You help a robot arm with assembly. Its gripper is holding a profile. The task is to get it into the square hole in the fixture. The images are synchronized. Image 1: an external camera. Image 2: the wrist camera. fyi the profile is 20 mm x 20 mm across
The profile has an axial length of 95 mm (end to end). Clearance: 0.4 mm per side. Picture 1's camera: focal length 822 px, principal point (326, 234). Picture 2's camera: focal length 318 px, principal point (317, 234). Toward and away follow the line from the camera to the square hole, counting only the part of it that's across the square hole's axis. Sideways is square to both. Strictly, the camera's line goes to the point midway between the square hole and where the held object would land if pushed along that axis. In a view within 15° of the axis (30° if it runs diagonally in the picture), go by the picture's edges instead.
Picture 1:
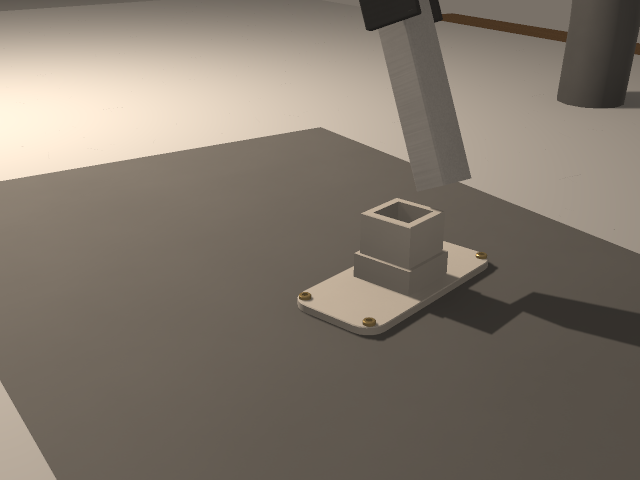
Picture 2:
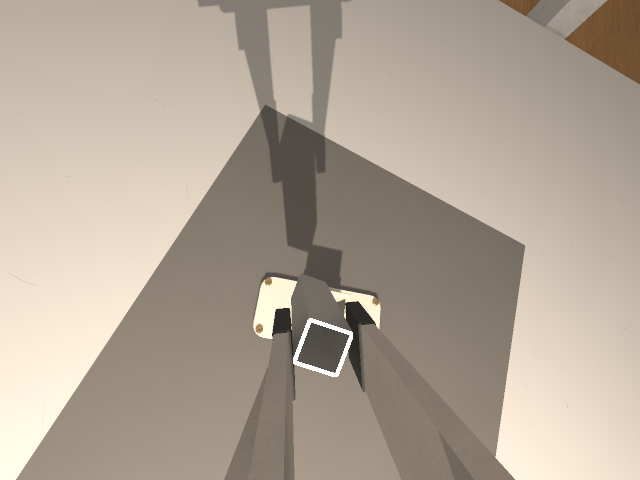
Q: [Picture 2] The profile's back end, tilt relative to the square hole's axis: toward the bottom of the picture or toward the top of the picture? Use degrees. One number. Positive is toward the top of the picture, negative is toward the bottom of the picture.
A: -16

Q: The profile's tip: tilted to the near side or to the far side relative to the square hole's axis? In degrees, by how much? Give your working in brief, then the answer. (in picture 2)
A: Tip at (308, 291)
50 mm back along its center line: (314, 313)
If it were straight, that would be at (329, 276)
The difference has a component of 26.6 px to the near side
At about 1.72 px/mm, that's 26.6 / 1.72 = 15.5 mm
Its back end leans asin(15.5 / 50) = 18° that way, so its tip points to the far side
So: 18 deg to the far side

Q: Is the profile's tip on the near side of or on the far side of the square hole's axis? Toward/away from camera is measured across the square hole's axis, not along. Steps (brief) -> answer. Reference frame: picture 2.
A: Picture 2: tip at (308, 291), square hole at (331, 310)
Picture 1: tip at (444, 185), square hole at (403, 212)
Let g be the gap along the axis, d the offset away from picture 2's camera, and s the offset downward in picture 2
s ≈ -19.1 mm
In picture 2 it looks -10.6 mm out along the axis: 0.32 g + 0.94 d + 0.12 s = -10.6
In picture 1 it looks 14.0 mm out along the axis: 0.93 g - 0.36 d = 14.0
Solving: g = 10.3 mm, d = -12.3 mm
So: near side

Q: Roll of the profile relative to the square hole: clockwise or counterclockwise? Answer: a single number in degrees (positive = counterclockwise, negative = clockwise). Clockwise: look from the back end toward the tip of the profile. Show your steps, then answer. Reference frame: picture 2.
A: Across its tip, its midline runs from (295, 286) to (322, 295)
Matched to the square hole, that would run from (294, 288) to (322, 293)
So it's rolled about 8° clockwise
So: -8

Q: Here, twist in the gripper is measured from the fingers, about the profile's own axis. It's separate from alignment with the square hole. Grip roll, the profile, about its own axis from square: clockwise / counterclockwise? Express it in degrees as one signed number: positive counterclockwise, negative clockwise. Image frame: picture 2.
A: -24

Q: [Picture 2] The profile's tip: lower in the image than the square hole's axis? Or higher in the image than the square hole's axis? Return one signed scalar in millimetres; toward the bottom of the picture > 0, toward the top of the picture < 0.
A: -19.1

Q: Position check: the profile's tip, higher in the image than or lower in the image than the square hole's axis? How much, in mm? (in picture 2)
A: 19.1 mm higher
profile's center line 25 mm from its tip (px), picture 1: (432, 135)
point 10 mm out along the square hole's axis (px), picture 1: (404, 192)
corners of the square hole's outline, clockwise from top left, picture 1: (373, 212), (398, 201), (433, 211), (408, 223)
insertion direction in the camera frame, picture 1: [-0.01, 0.92, 0.38]
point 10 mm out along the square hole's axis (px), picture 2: (335, 308)
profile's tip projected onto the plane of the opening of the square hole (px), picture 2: (305, 293)
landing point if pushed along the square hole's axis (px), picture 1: (442, 204)
